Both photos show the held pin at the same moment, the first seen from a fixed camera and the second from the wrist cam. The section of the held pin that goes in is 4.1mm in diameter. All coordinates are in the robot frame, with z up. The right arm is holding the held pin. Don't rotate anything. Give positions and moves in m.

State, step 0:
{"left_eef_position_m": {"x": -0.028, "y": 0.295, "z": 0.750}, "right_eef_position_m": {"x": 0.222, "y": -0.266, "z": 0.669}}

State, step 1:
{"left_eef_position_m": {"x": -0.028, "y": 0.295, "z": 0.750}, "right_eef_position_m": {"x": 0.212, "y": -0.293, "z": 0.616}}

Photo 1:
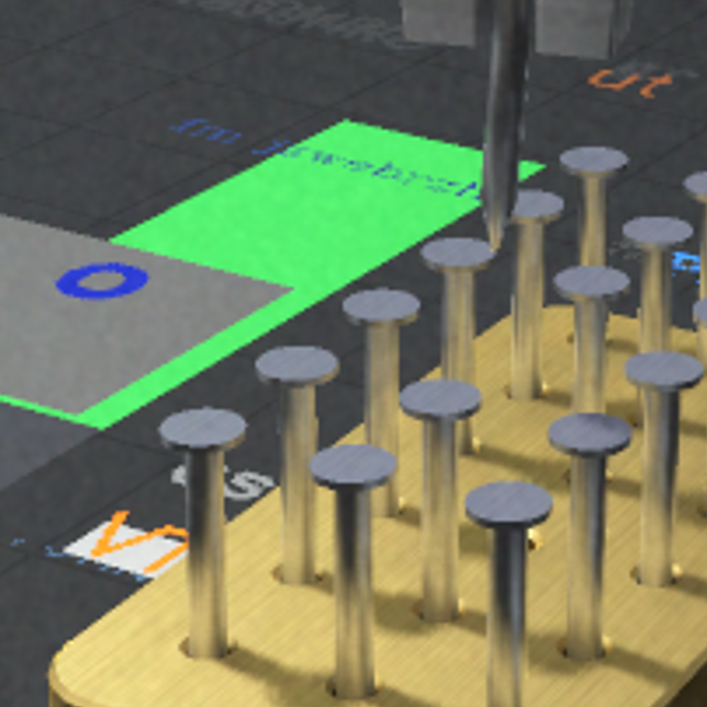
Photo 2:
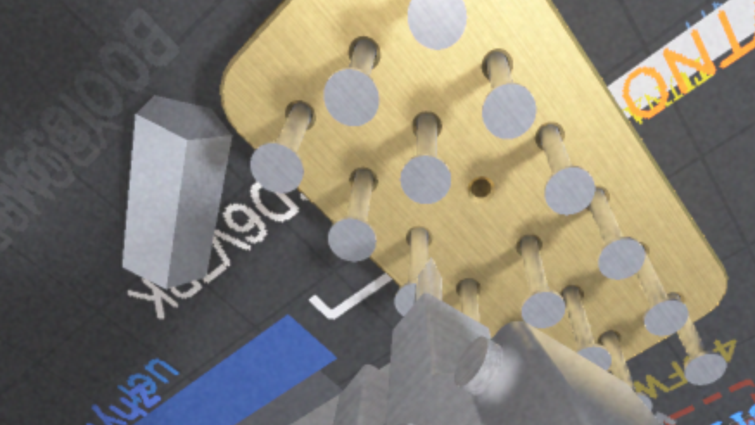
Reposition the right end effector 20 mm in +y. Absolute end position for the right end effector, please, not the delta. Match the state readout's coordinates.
{"x": 0.212, "y": -0.273, "z": 0.616}

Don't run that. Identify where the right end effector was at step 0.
{"x": 0.222, "y": -0.266, "z": 0.669}

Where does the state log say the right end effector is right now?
{"x": 0.212, "y": -0.293, "z": 0.616}
